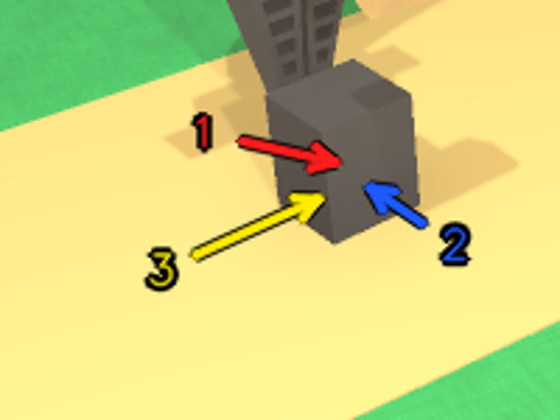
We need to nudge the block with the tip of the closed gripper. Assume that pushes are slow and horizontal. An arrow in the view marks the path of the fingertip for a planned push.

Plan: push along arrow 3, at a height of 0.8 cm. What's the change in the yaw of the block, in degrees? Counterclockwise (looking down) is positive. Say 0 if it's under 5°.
0
